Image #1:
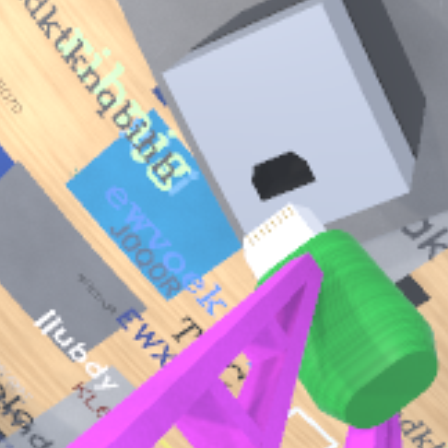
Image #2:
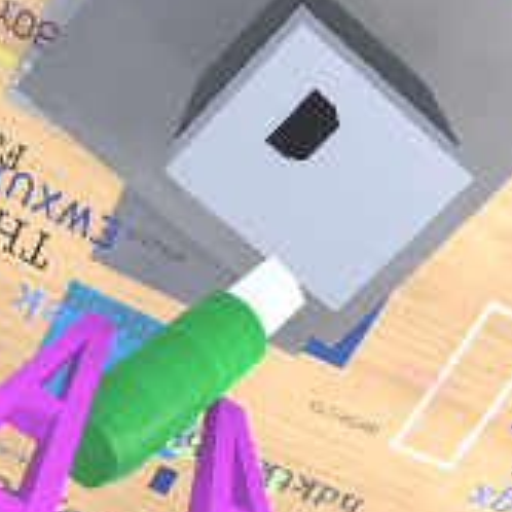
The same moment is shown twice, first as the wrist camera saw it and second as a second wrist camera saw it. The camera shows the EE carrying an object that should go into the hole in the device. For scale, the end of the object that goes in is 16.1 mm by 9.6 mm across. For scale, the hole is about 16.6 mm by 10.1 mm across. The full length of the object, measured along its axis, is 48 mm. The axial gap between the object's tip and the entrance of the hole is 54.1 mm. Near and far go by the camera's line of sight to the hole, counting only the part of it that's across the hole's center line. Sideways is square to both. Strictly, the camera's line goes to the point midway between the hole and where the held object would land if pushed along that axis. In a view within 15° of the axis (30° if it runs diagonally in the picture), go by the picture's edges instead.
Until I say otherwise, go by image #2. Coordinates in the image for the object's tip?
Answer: (270, 297)

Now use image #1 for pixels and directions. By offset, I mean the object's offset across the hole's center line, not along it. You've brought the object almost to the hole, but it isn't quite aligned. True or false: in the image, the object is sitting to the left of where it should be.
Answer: False

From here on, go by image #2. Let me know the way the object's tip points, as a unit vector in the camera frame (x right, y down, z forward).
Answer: [0.52, -0.29, 0.80]

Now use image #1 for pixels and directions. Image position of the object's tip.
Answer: (278, 235)

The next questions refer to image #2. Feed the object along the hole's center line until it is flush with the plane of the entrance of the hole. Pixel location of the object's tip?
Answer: (276, 186)

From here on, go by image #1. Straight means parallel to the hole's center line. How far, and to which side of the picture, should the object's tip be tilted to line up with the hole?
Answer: 32° to the right

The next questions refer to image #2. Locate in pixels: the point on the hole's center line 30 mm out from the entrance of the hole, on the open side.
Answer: (307, 176)

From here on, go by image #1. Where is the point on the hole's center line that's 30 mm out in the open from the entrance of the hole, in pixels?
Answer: (253, 224)

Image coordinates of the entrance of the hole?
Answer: (280, 175)

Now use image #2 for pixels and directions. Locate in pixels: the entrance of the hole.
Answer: (306, 129)

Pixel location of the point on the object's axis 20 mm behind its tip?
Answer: (200, 356)

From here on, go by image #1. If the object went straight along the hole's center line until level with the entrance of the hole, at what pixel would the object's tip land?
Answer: (322, 141)

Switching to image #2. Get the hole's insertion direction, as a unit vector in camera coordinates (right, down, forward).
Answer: [-0.02, -0.24, 0.97]

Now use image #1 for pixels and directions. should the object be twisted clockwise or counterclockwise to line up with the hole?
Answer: clockwise

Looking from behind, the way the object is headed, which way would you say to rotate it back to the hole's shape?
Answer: Clockwise.

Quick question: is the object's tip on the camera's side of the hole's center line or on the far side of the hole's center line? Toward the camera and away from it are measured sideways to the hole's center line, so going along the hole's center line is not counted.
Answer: Camera's side

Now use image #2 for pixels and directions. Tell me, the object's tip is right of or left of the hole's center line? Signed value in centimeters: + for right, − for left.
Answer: -0.65

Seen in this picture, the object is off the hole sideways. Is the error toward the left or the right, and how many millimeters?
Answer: Toward the left, 6.5 mm
